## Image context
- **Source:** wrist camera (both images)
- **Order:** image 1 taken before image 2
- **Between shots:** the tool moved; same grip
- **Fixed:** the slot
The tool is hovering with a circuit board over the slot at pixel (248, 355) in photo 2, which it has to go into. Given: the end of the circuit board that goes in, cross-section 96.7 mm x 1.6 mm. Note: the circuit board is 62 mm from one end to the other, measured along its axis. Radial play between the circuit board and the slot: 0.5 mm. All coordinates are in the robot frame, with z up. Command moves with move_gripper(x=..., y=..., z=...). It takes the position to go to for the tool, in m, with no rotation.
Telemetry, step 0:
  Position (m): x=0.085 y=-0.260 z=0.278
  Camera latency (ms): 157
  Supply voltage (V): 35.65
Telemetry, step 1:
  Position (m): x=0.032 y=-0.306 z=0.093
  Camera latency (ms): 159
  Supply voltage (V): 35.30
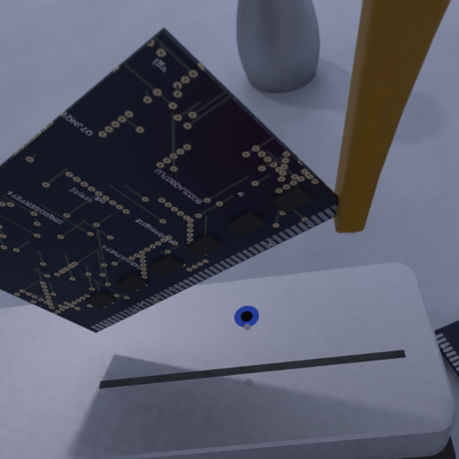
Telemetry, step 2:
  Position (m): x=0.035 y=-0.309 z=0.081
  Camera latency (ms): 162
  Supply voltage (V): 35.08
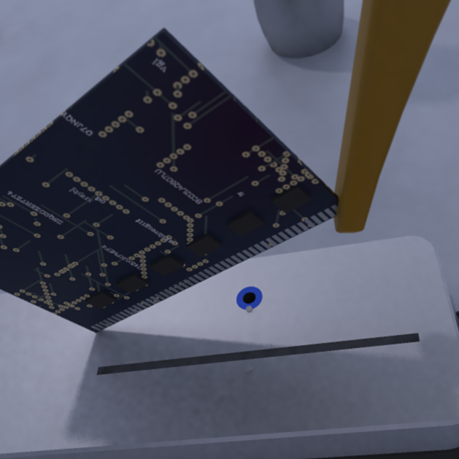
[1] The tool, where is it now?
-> x=0.035 y=-0.309 z=0.081
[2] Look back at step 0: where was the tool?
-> x=0.085 y=-0.260 z=0.278
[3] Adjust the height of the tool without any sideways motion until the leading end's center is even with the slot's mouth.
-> move_gripper(x=0.035, y=-0.309, z=0.060)
